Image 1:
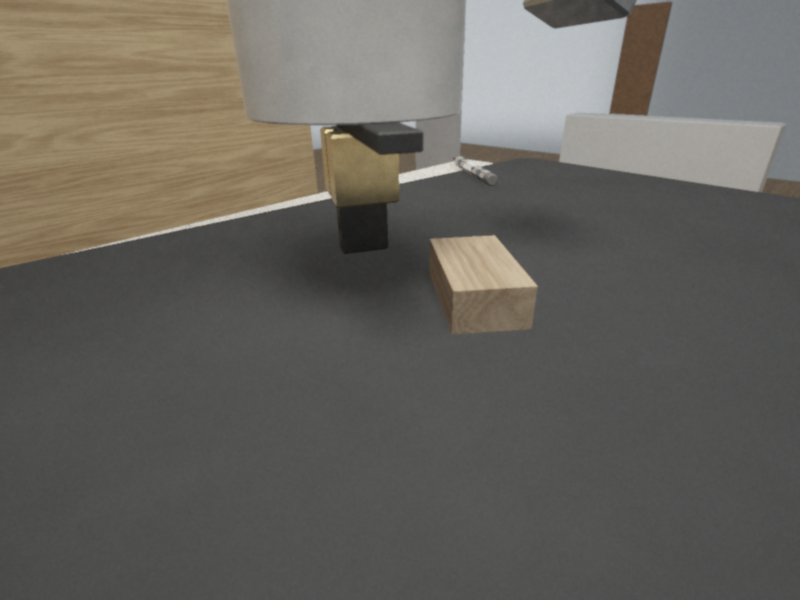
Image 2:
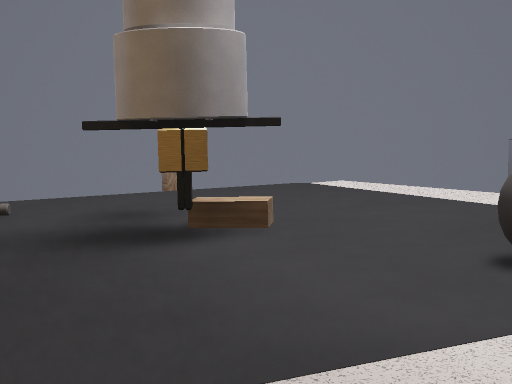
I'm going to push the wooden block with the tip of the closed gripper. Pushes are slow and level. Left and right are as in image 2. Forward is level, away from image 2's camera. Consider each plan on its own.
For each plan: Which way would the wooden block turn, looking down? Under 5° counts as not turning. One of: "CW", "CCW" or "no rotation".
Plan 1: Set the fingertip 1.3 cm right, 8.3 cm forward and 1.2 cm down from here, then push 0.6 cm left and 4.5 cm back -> CCW
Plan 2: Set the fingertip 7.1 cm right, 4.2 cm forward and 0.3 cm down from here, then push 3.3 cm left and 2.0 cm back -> CW
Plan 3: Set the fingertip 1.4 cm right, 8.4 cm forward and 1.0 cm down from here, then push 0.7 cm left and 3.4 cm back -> CCW
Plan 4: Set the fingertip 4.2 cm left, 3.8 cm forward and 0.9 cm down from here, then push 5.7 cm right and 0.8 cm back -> CCW
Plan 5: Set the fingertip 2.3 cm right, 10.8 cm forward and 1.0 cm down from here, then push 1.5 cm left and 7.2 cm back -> CCW
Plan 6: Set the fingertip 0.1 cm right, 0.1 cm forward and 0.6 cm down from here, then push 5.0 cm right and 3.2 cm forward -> CCW
